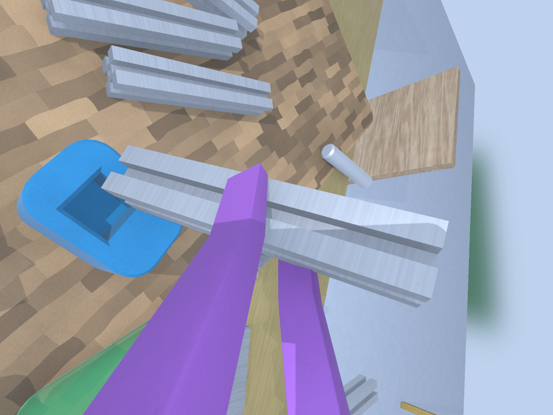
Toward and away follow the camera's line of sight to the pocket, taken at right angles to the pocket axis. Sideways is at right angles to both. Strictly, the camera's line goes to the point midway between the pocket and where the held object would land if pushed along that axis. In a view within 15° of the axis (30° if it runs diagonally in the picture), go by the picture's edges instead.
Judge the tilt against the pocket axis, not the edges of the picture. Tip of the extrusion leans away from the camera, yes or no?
No
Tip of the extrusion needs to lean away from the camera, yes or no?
Yes
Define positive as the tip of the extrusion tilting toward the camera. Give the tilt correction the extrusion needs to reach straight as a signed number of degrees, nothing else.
-14
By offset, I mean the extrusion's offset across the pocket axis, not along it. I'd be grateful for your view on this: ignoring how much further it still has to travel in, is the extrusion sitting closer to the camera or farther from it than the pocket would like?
farther
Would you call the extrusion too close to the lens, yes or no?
No
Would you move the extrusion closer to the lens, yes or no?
Yes
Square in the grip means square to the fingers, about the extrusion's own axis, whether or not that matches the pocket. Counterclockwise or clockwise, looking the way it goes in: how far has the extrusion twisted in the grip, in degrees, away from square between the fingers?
counterclockwise, 14 degrees
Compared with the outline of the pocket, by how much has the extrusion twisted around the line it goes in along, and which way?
Anticlockwise, 14°.
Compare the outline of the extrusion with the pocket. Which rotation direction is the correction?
Clockwise
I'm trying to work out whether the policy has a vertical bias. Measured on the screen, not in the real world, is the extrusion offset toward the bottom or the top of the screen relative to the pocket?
Top
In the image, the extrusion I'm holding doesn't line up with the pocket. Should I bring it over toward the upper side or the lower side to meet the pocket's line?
lower
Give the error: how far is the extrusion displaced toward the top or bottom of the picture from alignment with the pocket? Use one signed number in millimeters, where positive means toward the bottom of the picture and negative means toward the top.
-6.5 mm
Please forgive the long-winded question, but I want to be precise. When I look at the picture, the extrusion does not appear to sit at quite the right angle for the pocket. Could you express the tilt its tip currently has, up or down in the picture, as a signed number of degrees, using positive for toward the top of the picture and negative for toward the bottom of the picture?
+27°
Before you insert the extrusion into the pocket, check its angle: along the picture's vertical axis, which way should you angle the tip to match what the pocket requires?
Down
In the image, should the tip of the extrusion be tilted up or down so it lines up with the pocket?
down
